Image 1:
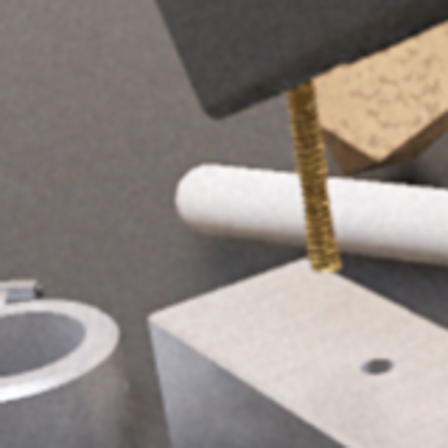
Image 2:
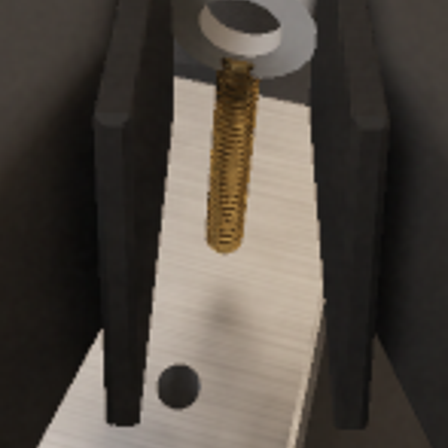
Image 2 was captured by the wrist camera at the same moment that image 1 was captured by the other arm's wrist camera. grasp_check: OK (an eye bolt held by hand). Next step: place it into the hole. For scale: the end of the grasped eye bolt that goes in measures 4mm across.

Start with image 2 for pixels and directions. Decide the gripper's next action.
Tilt the eye bolt's top 3 deg left and 4 deg towards the camera, pivoting on its tip. Shift the eye bolt 5 mm left and 11 mm towards the camera. Then push it straight in.
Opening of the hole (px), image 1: x=377, y=366
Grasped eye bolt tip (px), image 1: x=325, y=268
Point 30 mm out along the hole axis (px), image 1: x=352, y=132
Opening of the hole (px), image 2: x=178, y=386
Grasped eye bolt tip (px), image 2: x=224, y=238
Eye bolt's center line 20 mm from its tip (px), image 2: x=234, y=122
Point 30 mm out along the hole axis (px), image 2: x=165, y=252
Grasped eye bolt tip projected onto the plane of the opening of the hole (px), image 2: x=224, y=275
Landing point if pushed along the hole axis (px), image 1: x=333, y=331

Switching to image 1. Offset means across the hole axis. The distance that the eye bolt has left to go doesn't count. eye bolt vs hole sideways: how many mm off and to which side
5 mm, left

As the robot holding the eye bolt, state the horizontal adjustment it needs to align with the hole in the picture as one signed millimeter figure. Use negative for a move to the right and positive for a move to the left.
-5 mm
